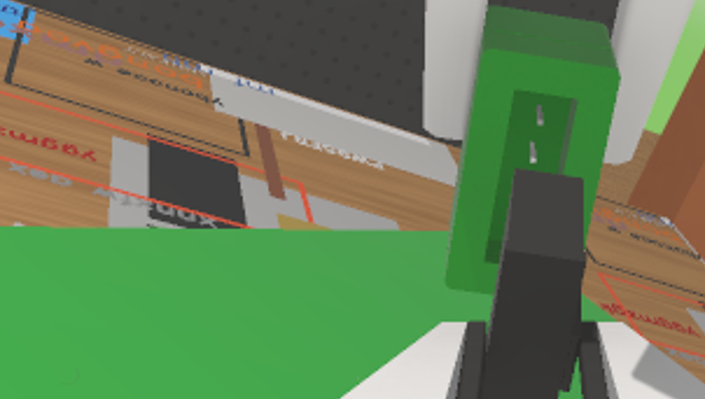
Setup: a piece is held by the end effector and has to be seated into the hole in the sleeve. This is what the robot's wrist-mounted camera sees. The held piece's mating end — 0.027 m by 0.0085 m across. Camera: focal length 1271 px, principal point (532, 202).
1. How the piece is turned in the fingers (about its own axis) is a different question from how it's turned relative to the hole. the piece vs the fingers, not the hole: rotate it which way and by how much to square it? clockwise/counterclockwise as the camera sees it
counterclockwise, 9°

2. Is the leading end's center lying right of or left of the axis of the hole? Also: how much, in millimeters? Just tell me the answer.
0 mm

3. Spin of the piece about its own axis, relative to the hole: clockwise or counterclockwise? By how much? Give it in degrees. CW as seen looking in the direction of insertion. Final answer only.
1 deg counterclockwise

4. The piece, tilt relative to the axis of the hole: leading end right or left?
right

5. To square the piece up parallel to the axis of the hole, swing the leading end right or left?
left

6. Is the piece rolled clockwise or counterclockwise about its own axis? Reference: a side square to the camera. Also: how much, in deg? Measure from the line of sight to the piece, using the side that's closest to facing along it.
5 deg clockwise

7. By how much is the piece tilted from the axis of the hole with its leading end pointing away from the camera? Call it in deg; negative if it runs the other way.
-6

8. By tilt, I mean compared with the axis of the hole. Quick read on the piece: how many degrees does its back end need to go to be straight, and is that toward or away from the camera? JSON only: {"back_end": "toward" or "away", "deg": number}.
{"back_end": "toward", "deg": 6}

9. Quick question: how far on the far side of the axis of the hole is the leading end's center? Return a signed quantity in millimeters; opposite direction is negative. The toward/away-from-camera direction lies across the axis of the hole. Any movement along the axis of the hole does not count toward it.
0
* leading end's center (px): (532, 263)
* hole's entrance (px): (529, 182)
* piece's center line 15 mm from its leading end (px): (527, 332)
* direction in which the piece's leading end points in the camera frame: [0.04, -0.50, 0.86]
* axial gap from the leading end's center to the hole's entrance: 26 mm
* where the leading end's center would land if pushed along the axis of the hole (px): (528, 182)
